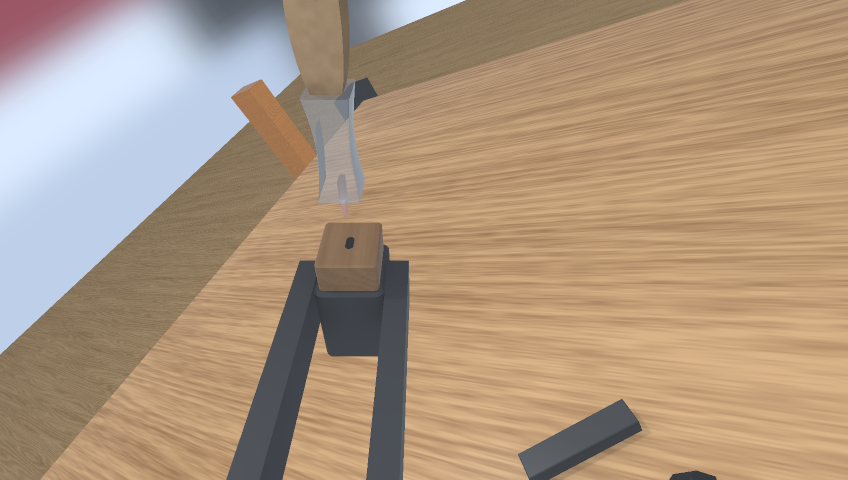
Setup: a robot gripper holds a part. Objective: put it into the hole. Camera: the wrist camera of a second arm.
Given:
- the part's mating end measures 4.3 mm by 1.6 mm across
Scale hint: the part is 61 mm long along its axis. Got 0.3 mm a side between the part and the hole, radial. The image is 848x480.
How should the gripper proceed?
It's lined up and straight, so push it straight in.
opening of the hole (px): (349, 242)
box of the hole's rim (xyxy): [345, 237, 354, 248]
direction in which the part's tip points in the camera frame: [0.00, 0.77, 0.64]
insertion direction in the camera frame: [0.00, 0.77, 0.64]
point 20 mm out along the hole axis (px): (340, 177)
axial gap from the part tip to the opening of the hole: 9 mm
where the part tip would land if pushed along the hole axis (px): (349, 242)
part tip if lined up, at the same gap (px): (345, 214)
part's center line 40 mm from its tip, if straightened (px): (323, 48)
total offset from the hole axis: 0 mm
